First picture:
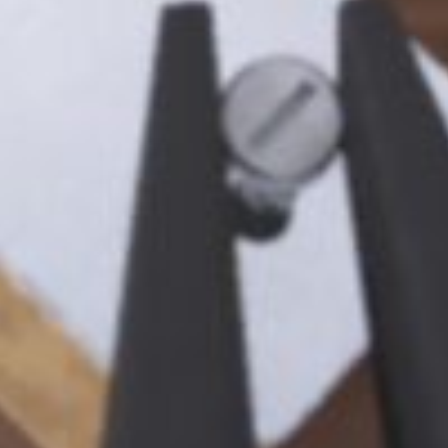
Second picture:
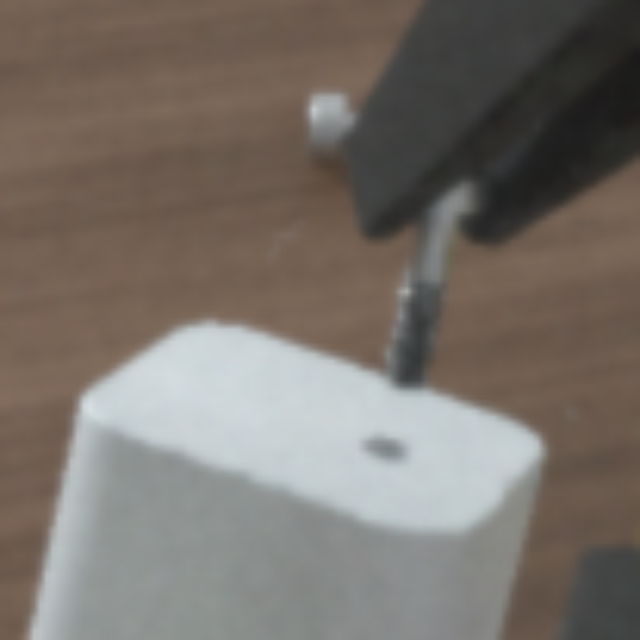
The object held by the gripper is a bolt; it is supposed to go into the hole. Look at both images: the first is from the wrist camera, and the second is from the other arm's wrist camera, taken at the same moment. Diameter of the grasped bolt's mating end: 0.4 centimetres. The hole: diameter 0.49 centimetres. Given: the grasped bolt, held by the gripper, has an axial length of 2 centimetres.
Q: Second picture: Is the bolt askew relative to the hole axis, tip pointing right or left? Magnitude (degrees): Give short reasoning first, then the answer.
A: Tip at (405, 384)
10 mm back along its center line: (427, 275)
If it were straight, that would be at (431, 279)
The difference has a component of 4.7 px left
At about 11.52 px/mm, that's 4.7 / 11.52 = 0.4 mm
Its rear end leans asin(0.4 / 10) = 2° that way, so its tip points right
Answer: 2° right

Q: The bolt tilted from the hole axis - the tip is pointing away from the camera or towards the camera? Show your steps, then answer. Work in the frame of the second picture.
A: If it were straight, the bolt would be seen about 68° from end-on
It's seen about 72° from end-on
Its rear end leans 72 - 68 = 4° away from the camera, so its tip points towards the camera
Answer: Towards

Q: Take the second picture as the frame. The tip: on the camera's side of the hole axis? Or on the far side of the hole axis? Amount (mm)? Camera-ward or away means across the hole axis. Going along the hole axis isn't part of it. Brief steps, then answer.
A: Tip at (405, 384), hole at (389, 449)
Gap along the axis ≈ 5.8 mm
Pushed straight in, it lands at (390, 445)
Its miss has a component of 4.6 px away from the camera
Scale that way ≈ 4.47 px/mm
Offset = 4.6 / 4.47 = 1.0 mm
Answer: 1.0 mm to the far side
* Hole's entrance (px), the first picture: (259, 207)
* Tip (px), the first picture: (269, 184)
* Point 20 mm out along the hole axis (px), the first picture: (272, 171)
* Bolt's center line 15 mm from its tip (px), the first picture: (278, 136)
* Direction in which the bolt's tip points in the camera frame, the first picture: [0.01, 0.41, 0.91]
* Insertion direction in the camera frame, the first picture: [0.01, 0.34, 0.94]
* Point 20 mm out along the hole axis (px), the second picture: (440, 237)
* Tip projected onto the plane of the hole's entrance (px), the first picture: (266, 194)
